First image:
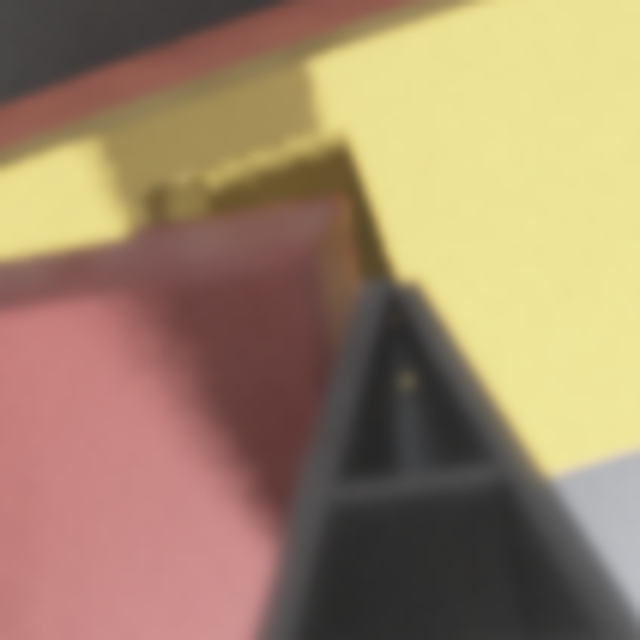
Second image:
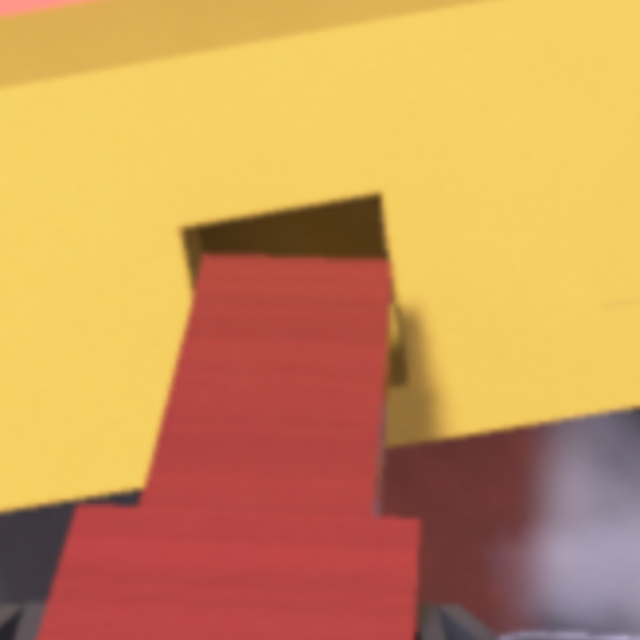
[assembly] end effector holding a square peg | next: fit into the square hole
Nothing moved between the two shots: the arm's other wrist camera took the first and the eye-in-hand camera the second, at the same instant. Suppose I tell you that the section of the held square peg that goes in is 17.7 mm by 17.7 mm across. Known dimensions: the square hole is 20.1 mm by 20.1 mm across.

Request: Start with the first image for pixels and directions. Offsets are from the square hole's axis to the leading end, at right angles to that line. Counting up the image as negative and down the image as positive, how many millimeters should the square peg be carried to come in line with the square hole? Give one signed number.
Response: -1.2 mm
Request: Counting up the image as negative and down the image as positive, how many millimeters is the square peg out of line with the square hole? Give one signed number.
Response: +1.2 mm
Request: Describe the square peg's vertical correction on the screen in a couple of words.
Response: Move it up
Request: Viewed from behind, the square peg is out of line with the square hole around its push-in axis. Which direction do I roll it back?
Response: Counterclockwise
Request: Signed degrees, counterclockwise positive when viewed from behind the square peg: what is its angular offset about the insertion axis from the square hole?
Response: -10
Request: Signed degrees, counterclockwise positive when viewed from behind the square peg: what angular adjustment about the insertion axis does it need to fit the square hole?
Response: +10
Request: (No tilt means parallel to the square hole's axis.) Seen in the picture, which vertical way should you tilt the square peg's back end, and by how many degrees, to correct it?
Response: Down, 6°
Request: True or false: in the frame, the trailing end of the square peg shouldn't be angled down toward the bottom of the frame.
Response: False
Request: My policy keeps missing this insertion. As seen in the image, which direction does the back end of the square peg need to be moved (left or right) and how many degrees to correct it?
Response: Left, 5 degrees
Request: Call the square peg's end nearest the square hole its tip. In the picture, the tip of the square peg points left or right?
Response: left
